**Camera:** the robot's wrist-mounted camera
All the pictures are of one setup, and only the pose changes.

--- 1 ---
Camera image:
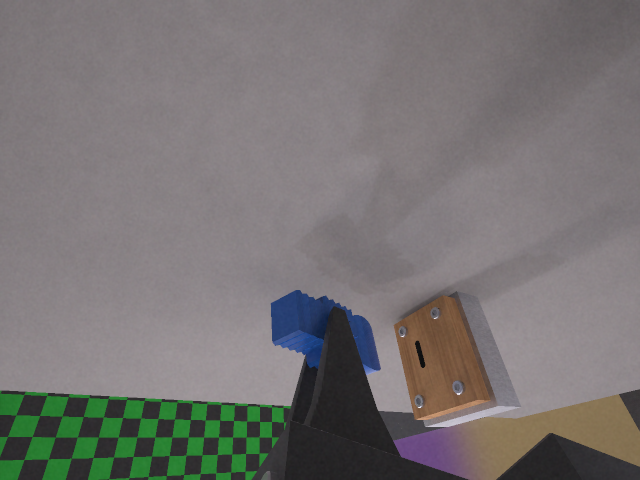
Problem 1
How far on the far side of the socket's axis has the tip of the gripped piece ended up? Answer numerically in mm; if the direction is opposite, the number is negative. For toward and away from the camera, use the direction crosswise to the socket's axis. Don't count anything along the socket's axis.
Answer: 2
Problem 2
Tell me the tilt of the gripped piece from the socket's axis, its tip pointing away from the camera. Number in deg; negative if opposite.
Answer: 19

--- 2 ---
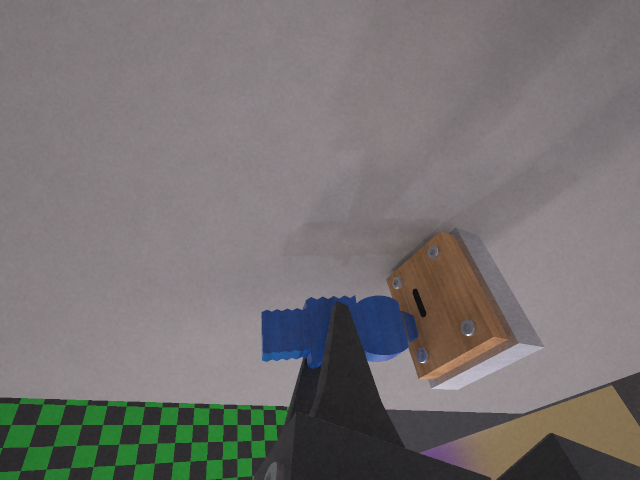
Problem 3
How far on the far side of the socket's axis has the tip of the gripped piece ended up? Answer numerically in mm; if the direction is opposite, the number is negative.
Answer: 0
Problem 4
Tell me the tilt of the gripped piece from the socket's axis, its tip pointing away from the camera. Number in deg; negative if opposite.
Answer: -19

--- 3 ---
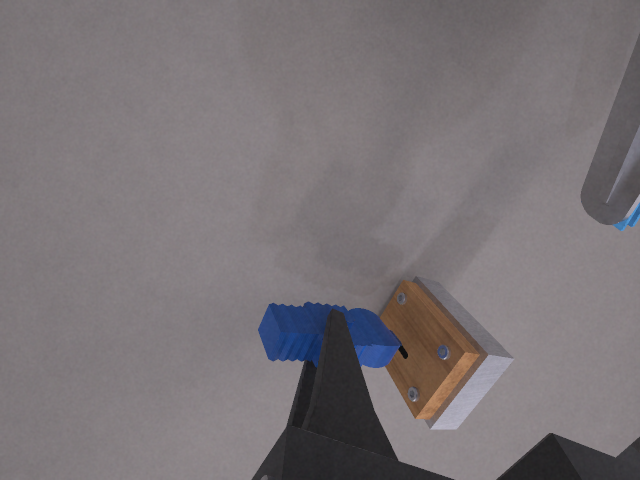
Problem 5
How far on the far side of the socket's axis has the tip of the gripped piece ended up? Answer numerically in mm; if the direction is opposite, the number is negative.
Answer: -2
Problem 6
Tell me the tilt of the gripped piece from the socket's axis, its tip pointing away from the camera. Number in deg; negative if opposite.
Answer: 4

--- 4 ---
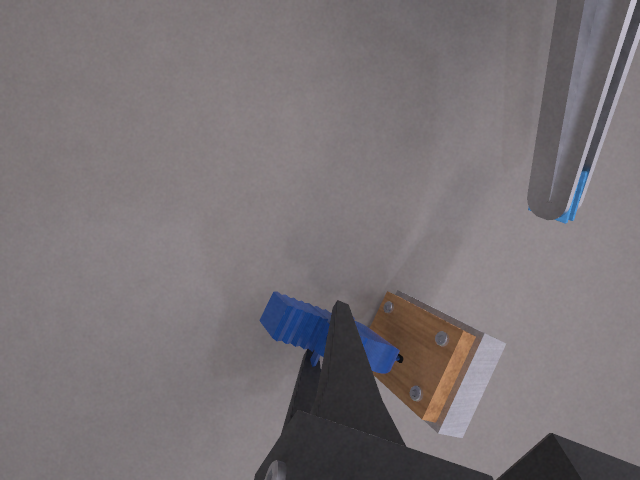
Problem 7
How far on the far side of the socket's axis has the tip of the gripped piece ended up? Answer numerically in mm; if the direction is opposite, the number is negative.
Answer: 0
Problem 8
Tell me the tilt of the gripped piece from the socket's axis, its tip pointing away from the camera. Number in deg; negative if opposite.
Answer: 0

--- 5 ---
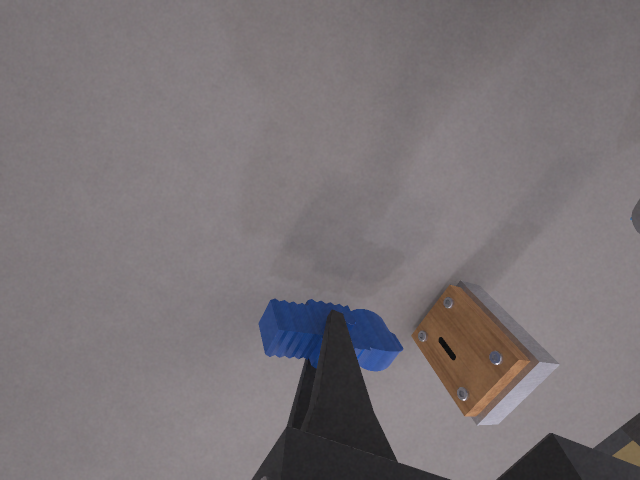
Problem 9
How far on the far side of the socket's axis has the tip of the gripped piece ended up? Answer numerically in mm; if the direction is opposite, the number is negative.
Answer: 0
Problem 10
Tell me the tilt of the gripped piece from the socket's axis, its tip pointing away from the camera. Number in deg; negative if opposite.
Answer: 0

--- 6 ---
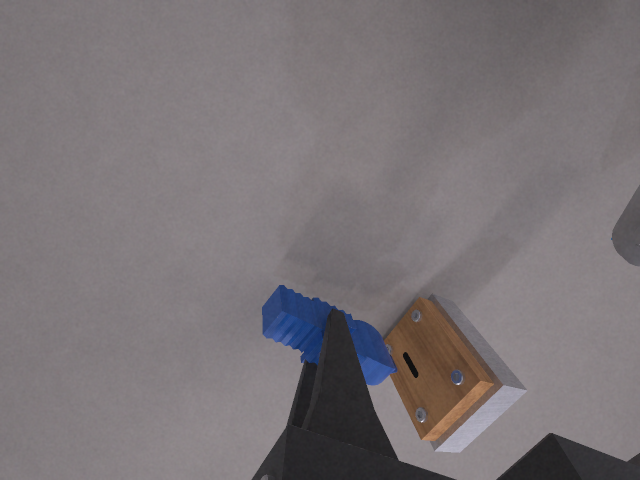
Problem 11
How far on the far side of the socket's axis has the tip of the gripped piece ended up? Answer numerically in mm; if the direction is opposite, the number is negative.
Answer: -1

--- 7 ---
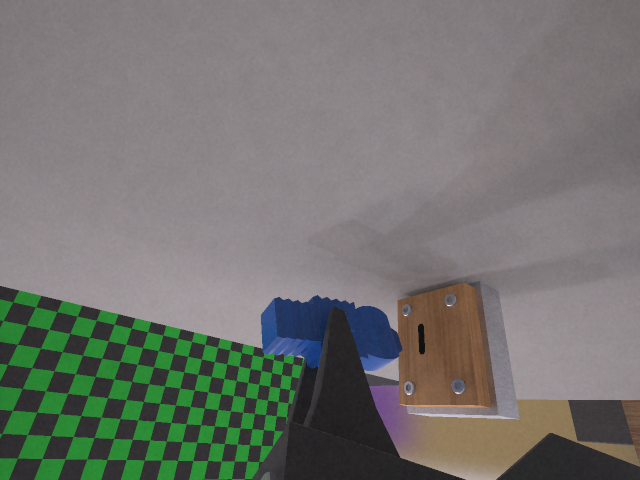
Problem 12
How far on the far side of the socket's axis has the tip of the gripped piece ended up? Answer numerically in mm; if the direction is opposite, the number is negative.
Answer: 4
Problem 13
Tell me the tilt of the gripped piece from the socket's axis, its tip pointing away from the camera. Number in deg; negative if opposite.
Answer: -4

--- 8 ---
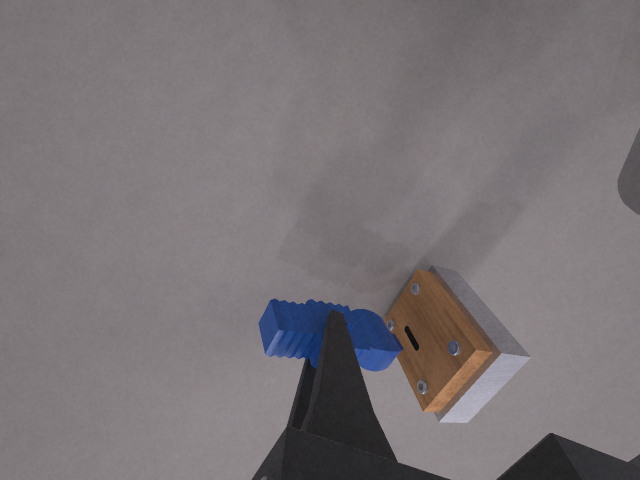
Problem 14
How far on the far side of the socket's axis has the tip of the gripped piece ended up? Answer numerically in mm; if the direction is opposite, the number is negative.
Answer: 1
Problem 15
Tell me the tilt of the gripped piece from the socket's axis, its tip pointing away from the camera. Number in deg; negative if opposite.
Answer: 6
